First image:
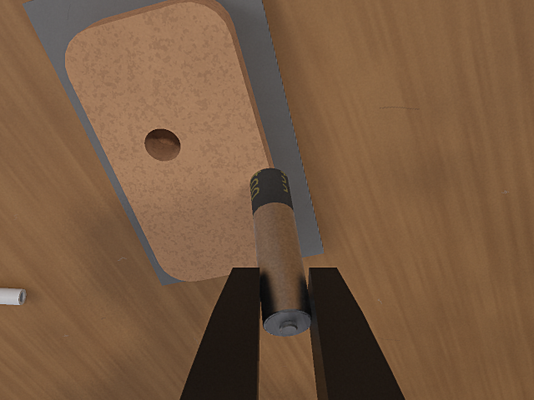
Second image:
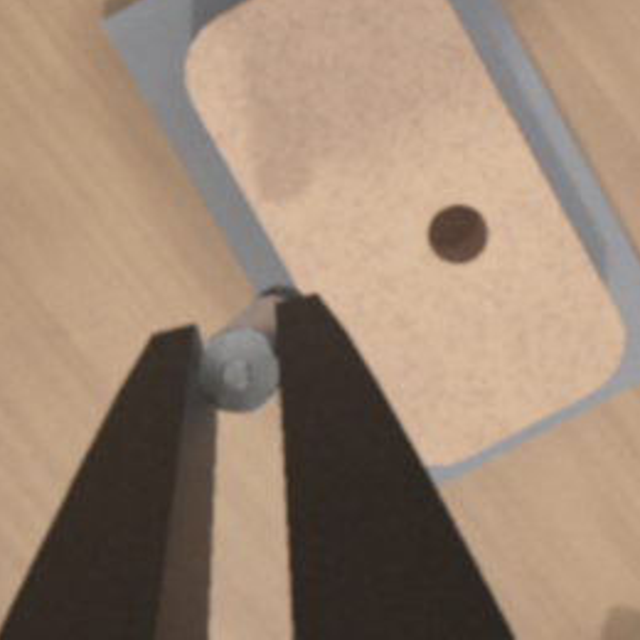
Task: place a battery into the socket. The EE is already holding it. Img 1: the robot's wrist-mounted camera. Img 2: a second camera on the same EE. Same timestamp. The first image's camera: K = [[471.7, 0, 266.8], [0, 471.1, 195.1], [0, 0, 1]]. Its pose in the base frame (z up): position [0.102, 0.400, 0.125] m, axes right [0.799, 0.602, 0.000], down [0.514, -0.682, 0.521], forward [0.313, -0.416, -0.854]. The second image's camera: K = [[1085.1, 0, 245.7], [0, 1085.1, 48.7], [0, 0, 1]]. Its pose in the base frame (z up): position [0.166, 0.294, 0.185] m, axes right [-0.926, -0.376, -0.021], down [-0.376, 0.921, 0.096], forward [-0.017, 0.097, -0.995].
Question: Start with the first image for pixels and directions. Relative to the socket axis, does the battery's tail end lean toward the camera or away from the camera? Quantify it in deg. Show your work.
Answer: Tip at (268,181)
30 mm back along its center line: (280,270)
If it were straight, that would be at (269,249)
The difference has a component of 20.2 px away from the camera
At about 3.58 px/mm, that's 20.2 / 3.58 = 5.6 mm
Its tail end leans asin(5.6 / 30) = 11° that way, so its tip points toward the camera
So: Away, 11°
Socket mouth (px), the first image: (162,145)
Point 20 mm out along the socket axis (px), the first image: (148,176)
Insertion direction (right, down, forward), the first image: [0.00, -0.52, 0.85]
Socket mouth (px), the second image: (458,234)
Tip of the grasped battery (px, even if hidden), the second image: (282,317)
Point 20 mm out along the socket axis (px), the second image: (479,267)
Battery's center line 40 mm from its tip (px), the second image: (242,365)
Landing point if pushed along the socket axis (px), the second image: (281,276)
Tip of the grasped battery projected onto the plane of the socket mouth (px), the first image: (268,146)
